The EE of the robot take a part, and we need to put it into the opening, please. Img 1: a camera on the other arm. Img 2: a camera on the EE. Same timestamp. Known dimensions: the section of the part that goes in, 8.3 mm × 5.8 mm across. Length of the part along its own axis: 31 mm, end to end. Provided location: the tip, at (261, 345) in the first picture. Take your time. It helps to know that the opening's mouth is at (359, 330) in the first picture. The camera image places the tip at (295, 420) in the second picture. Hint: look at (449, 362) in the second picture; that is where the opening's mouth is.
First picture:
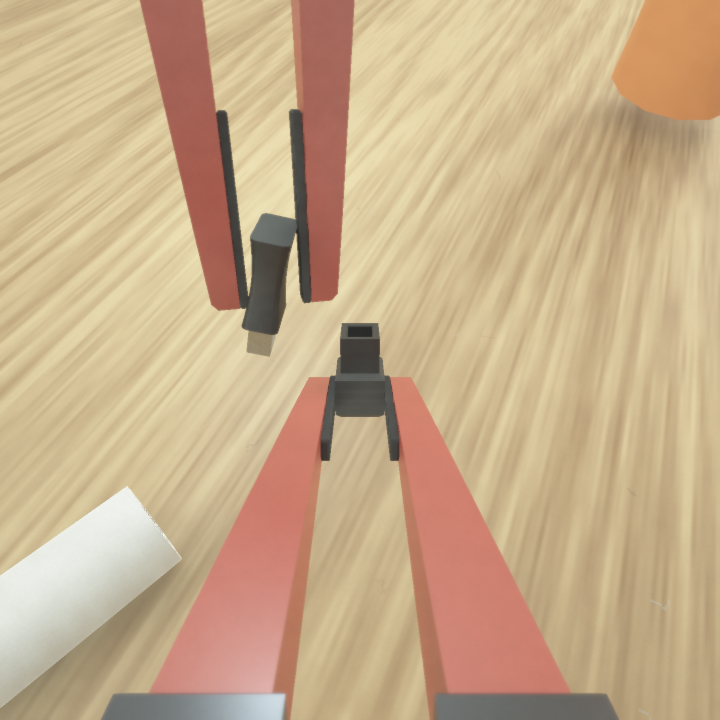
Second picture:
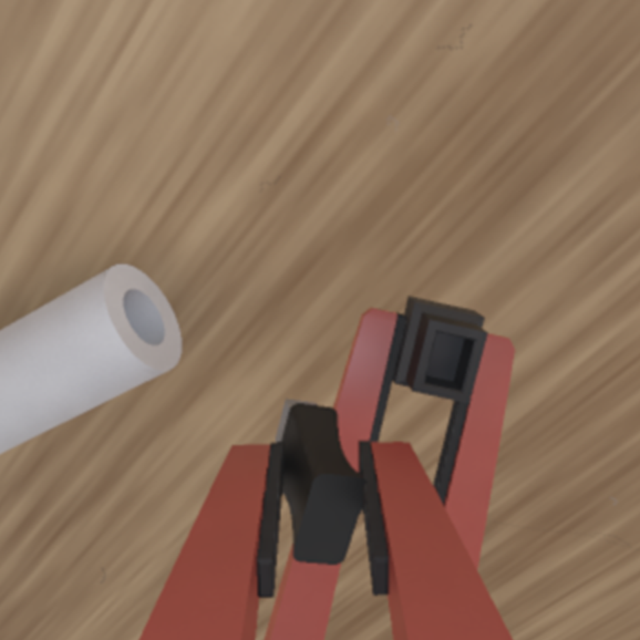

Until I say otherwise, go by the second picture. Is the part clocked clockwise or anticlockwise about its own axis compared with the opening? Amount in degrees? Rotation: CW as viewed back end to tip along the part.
0°
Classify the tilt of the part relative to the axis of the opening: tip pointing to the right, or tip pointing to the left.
Left
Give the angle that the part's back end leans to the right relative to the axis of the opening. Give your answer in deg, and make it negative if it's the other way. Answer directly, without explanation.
9
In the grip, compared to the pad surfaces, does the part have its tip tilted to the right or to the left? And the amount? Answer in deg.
Left, 10°
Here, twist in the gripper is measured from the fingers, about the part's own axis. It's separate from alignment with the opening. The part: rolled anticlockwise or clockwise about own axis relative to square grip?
Clockwise
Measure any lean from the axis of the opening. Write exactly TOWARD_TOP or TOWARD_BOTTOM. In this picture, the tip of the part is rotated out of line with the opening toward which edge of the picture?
TOWARD_TOP
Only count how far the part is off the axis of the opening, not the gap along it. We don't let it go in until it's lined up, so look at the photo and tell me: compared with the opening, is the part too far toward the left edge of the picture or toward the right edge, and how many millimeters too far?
Toward the left edge, 28 mm
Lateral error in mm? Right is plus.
-28 mm
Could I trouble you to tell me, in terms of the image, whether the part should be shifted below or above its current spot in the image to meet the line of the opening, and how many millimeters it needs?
Above, 10 mm
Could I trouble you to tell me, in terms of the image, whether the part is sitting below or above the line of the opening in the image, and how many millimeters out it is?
Below, 10 mm
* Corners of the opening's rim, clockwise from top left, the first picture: (348, 325), (371, 325), (372, 336), (347, 336)
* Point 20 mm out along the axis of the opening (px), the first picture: (359, 259)
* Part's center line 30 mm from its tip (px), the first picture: (275, 233)
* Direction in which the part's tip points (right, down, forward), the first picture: [-0.21, 0.79, 0.57]
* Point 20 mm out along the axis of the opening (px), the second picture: (471, 385)
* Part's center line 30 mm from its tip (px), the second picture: (328, 516)
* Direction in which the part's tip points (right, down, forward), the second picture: [-0.19, -0.46, 0.87]
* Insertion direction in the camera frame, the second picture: [-0.03, -0.22, 0.97]
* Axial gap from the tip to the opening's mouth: 2 mm
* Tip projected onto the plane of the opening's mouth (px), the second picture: (295, 417)
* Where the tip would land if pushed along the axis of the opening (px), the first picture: (261, 351)
